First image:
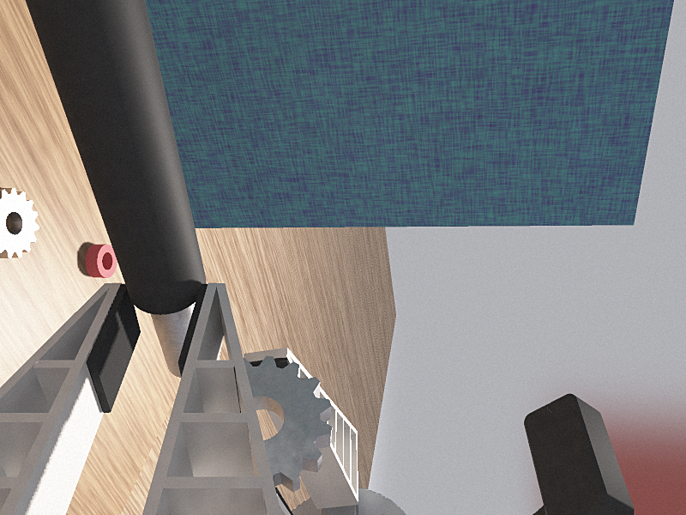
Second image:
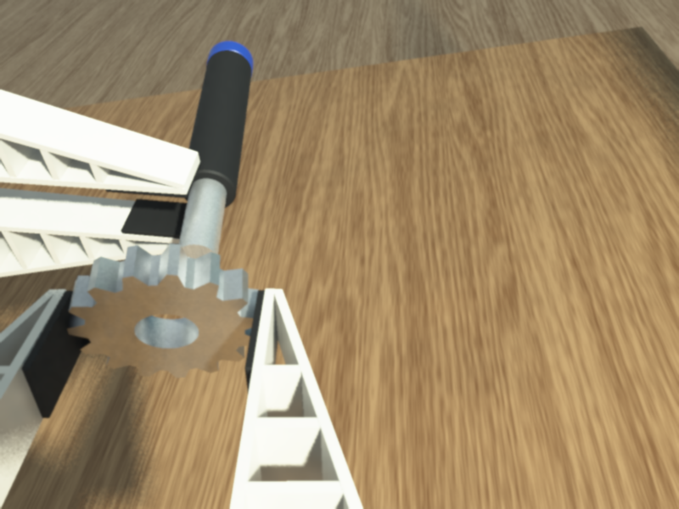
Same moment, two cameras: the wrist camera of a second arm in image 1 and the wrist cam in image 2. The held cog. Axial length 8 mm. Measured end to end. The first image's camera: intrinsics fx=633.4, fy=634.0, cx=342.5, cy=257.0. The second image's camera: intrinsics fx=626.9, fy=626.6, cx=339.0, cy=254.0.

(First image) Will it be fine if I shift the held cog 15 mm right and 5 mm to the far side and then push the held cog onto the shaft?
Not yet. That move goes the wrong way. Tilt the held cog's back end 4.5 deg to the near side, pivoting on its leading end. Shift the held cog 15 mm left and 5 mm to the far side. Then push it straight on.
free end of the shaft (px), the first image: (189, 360)
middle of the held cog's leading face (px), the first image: (259, 417)
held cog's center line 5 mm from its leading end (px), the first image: (260, 425)
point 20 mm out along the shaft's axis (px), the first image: (201, 402)
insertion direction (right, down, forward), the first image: [0.00, -0.71, -0.70]
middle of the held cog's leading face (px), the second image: (169, 302)
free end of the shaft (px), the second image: (196, 258)
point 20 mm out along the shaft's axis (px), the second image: (187, 314)
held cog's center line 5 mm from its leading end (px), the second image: (168, 320)
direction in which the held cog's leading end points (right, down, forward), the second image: [-0.09, -0.77, 0.64]
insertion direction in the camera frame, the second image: [-0.02, -0.74, 0.67]
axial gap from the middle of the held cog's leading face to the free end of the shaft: 28 mm
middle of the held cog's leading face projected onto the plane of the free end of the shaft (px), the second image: (186, 218)
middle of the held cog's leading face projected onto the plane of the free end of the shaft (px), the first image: (249, 360)
